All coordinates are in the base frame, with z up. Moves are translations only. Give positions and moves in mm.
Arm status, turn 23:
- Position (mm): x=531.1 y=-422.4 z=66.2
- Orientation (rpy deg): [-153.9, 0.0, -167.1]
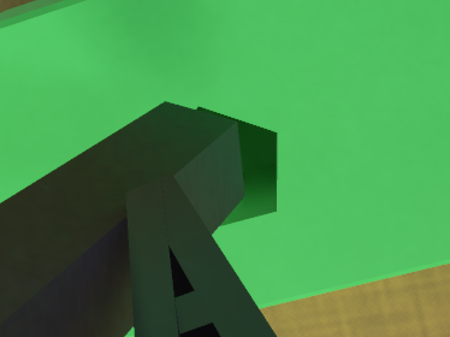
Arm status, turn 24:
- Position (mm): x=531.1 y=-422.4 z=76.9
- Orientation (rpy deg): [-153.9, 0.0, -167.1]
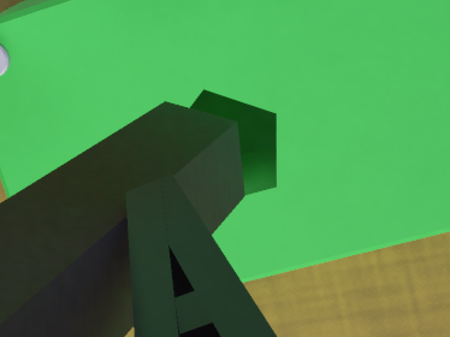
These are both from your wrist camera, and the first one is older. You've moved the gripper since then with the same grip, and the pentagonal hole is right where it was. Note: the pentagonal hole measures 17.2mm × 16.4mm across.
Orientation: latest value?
[-153.9, 0.0, -167.1]
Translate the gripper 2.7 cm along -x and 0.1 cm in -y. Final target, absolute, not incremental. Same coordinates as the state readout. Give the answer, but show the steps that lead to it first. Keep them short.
Now at x=531.1 y=-422.4 z=76.9
Move by x=-27.0 y=-1.0 z=0.0
x: 531.1 - 27.0 = 504.1
y: -422.4 - 1.0 = -423.4
z: 76.9 + 0.0 = 76.9
Final answer: x=504.1 y=-423.4 z=76.9
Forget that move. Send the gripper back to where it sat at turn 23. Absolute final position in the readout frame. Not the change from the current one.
x=531.1 y=-422.4 z=66.2
